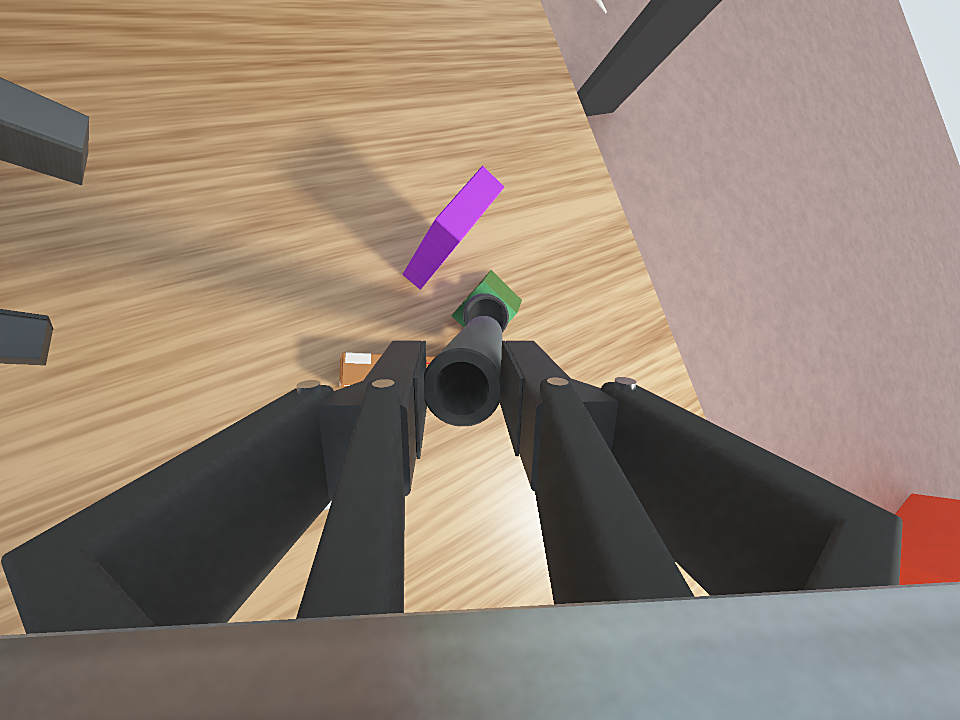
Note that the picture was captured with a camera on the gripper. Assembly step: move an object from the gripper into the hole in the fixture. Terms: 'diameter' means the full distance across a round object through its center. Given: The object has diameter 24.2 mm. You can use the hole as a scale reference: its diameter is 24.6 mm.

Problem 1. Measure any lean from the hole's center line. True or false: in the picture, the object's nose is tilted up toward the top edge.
False
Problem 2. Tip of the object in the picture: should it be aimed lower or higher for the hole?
higher
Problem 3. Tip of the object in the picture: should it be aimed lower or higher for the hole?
higher
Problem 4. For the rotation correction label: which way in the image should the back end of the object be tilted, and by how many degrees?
Right, 8°
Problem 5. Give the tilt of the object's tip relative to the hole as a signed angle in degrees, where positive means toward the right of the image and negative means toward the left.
+8°
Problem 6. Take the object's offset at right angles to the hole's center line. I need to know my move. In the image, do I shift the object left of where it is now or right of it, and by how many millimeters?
Right of it, 3.0 mm
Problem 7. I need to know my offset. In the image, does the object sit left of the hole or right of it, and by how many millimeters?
Left of it, 3.0 mm
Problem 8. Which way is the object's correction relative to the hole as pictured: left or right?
Right
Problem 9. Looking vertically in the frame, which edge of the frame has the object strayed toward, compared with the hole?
The bottom edge
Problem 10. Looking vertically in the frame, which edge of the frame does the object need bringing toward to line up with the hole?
The top edge
